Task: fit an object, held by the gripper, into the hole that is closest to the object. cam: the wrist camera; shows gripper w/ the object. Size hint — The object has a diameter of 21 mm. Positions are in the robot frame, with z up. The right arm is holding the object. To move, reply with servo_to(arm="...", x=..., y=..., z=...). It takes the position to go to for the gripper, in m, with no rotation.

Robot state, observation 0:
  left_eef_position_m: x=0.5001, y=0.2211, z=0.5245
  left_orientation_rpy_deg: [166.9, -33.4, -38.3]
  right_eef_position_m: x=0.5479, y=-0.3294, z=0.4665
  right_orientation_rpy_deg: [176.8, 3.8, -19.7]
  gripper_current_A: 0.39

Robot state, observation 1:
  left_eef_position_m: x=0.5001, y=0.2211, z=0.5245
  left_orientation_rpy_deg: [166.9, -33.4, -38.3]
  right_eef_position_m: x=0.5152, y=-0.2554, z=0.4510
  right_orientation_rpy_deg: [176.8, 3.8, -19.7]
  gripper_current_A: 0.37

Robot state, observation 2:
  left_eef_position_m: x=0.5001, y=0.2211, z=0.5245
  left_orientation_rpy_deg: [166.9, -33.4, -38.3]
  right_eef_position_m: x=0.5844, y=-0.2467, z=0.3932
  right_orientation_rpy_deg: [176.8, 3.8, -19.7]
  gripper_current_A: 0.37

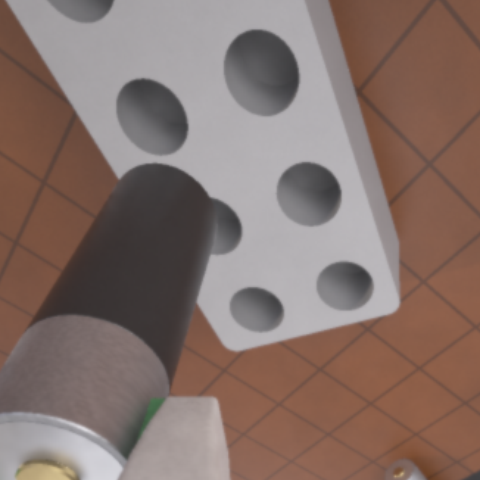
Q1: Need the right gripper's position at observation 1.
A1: x=0.5152, y=-0.2554, z=0.4510

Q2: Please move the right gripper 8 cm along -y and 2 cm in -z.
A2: servo_to(arm="right", x=0.5844, y=-0.3267, z=0.3732)
